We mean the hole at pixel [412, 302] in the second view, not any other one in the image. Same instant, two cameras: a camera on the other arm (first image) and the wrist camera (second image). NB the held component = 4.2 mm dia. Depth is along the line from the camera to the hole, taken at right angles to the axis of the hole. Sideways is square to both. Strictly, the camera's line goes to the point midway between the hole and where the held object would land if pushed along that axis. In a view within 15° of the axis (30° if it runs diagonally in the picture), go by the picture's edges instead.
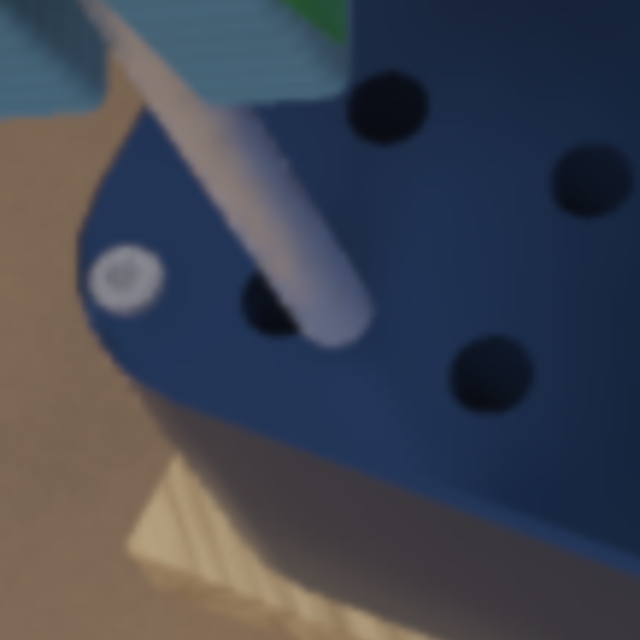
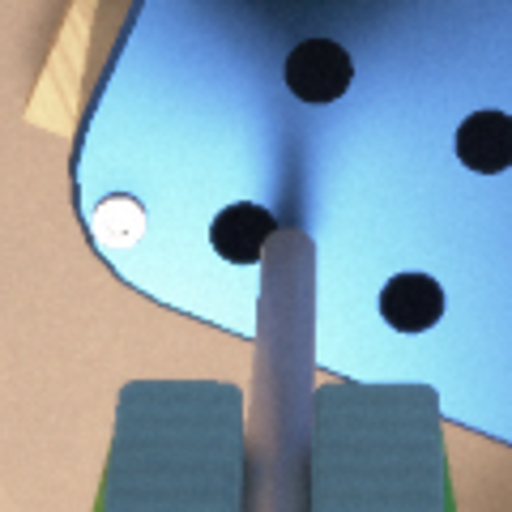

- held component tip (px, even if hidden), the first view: [338, 316]
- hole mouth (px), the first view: [491, 375]
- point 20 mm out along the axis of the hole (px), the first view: [417, 214]
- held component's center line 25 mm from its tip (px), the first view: [200, 105]
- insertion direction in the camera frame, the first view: [0.02, 0.39, 0.92]
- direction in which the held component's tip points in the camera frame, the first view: [0.07, 0.39, 0.92]
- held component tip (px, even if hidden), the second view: [289, 252]
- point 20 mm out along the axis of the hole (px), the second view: [432, 424]
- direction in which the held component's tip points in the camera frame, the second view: [0.02, -0.20, 0.98]
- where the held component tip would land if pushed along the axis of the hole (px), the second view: [289, 251]
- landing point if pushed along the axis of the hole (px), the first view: [339, 317]
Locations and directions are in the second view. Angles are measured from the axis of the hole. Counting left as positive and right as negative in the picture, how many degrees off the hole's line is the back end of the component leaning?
2°
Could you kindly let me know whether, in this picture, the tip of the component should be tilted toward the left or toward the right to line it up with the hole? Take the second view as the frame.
The tip should be tilted toward the left.
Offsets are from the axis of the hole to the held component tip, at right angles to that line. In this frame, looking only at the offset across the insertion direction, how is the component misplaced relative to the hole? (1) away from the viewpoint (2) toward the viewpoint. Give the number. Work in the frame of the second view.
2
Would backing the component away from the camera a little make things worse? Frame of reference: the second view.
No
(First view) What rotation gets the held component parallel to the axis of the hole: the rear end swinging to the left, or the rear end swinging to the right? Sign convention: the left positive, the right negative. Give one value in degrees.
-2
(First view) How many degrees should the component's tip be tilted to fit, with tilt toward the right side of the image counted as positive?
-2°
